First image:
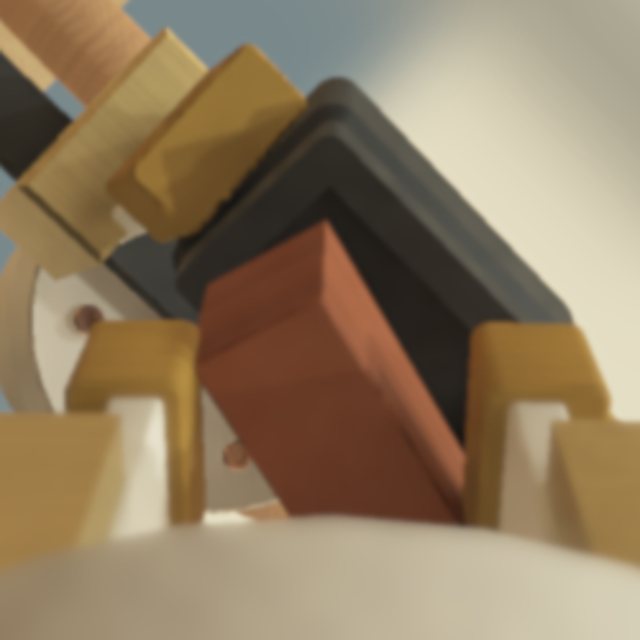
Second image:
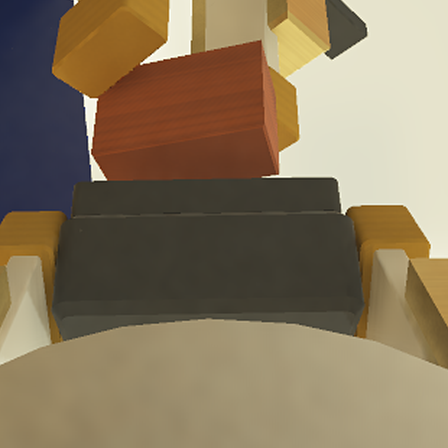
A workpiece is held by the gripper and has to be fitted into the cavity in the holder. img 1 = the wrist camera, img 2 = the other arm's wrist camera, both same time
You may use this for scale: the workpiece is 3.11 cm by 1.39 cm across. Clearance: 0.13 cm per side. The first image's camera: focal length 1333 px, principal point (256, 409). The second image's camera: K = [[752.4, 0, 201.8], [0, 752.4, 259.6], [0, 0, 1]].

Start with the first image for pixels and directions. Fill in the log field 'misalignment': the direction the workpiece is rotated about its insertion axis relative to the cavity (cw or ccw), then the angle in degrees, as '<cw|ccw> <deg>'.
cw 15
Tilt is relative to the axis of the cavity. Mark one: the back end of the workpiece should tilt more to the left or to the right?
left
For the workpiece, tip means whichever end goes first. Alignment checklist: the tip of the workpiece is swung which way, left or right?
left
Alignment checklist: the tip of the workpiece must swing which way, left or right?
right
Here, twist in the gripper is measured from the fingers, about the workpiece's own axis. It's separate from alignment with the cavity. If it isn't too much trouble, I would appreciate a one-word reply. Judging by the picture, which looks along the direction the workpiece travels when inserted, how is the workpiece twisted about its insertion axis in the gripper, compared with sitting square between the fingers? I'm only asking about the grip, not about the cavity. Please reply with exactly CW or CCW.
CCW
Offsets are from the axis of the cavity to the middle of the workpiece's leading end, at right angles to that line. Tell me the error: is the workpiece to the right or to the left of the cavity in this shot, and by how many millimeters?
To the left, 4.1 millimeters
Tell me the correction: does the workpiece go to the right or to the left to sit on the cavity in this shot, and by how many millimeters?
To the right, 4.1 millimeters
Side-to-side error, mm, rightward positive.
-4.1 mm
